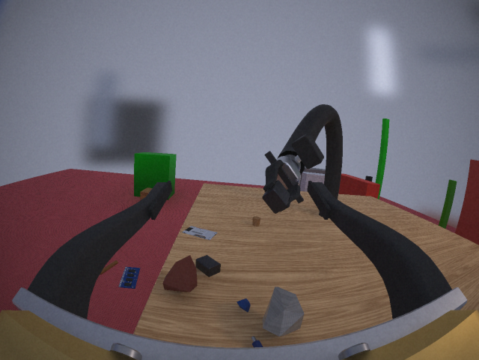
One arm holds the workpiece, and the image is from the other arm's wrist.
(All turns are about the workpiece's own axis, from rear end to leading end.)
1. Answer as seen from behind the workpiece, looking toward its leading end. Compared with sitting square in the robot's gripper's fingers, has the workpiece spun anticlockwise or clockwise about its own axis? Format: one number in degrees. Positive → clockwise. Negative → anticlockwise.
3
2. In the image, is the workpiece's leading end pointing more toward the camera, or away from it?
Toward
